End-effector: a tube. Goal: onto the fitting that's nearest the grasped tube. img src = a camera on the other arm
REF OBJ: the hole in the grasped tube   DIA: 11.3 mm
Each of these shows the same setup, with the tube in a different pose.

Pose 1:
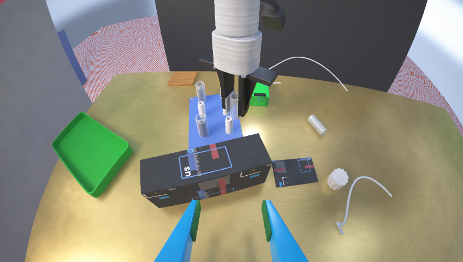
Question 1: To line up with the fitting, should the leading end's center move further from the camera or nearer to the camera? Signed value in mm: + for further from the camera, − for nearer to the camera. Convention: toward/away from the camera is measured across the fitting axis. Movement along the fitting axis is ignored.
-1.4

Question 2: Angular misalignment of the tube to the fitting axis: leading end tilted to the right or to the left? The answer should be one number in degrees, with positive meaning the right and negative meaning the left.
0

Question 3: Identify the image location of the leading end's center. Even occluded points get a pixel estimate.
(235, 116)

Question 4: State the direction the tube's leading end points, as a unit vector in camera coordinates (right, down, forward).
[0.01, 0.64, 0.76]

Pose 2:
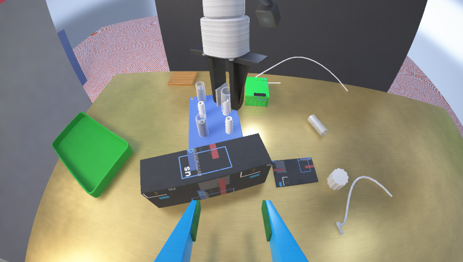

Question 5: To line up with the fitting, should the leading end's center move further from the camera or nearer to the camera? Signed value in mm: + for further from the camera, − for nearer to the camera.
-1.0

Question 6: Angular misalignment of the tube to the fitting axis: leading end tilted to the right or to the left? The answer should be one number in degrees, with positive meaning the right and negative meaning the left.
-1

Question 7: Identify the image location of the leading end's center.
(227, 109)

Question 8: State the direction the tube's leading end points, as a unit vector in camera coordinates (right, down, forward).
[-0.02, 0.53, 0.85]

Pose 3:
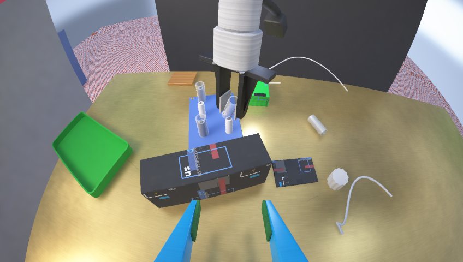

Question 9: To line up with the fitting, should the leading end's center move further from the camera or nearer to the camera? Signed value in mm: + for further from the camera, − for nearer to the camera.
-1.8

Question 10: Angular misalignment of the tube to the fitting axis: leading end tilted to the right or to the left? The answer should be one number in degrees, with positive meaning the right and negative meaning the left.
-15

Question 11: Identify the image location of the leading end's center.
(227, 114)

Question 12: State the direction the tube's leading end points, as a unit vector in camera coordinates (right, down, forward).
[-0.27, 0.43, 0.86]

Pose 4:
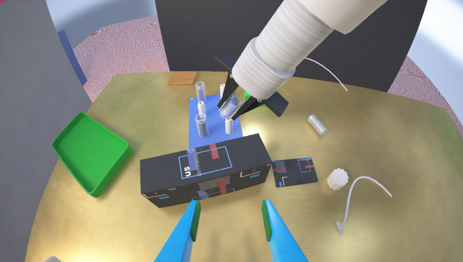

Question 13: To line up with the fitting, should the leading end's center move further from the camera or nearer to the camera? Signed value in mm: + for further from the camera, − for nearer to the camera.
-1.4

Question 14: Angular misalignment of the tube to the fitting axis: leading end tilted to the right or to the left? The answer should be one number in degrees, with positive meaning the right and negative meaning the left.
-22

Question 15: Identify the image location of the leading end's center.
(225, 114)

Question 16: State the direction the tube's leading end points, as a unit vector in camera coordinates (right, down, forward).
[-0.37, 0.37, 0.85]

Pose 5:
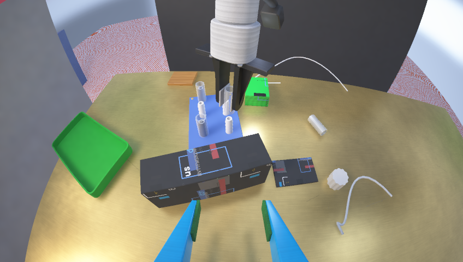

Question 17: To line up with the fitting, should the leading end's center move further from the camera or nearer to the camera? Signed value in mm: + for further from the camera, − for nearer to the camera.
-1.9

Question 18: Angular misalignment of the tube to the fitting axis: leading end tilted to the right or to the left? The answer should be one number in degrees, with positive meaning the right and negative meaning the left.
-4

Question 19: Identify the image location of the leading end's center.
(228, 111)

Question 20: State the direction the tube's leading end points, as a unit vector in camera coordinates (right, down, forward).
[-0.06, 0.68, 0.73]

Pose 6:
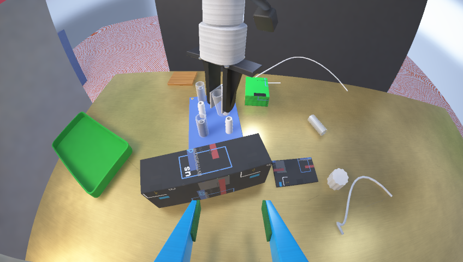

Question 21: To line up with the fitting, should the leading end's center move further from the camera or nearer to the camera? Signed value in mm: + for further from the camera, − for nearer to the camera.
-3.4

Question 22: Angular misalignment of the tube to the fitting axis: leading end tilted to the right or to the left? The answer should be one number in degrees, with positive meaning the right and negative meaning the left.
8

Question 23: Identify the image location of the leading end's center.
(222, 112)

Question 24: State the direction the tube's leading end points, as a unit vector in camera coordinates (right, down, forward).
[0.15, 0.59, 0.80]

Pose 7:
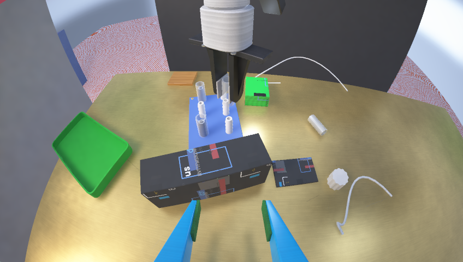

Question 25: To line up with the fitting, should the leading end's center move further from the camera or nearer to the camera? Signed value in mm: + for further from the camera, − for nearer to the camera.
0.0

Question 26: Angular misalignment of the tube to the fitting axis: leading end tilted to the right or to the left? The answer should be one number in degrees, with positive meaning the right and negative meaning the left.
0

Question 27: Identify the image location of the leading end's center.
(228, 102)

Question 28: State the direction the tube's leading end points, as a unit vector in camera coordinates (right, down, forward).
[0.01, 0.64, 0.76]

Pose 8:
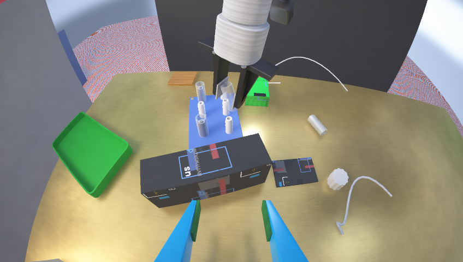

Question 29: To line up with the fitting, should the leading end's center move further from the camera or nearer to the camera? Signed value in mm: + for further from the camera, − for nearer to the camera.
-0.8

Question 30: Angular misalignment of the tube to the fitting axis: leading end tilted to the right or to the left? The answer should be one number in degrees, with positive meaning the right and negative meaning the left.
15

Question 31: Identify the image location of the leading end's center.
(233, 108)

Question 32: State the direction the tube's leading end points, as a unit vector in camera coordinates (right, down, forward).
[0.27, 0.73, 0.62]
